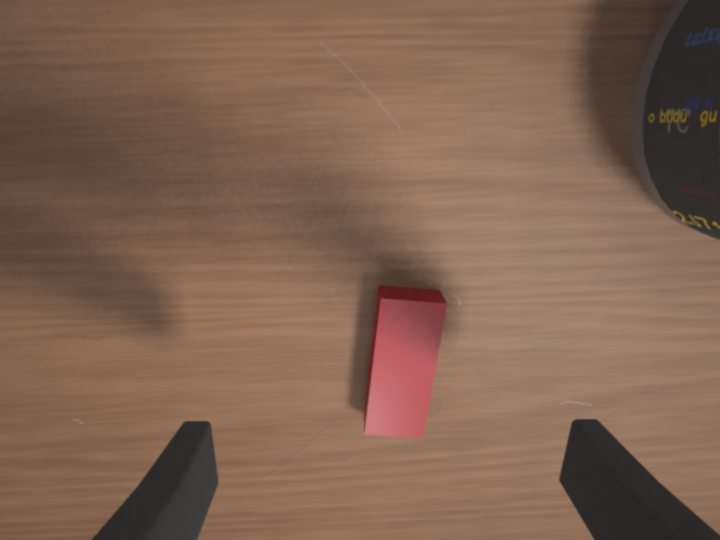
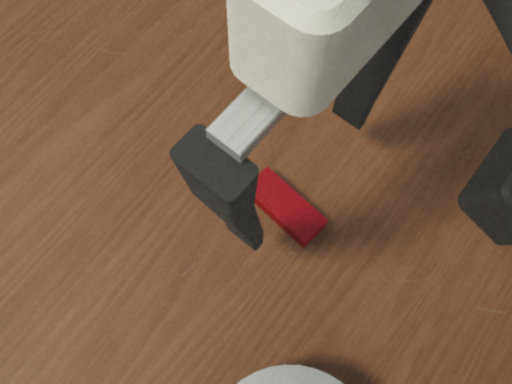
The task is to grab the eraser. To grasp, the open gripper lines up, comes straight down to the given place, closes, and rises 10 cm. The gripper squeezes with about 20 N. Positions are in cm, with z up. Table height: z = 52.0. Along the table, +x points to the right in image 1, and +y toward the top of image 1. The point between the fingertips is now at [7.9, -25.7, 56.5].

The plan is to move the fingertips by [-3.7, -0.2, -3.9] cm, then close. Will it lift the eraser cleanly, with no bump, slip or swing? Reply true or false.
false

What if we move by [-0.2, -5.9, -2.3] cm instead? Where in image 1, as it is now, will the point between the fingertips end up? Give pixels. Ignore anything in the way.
[373, 539]
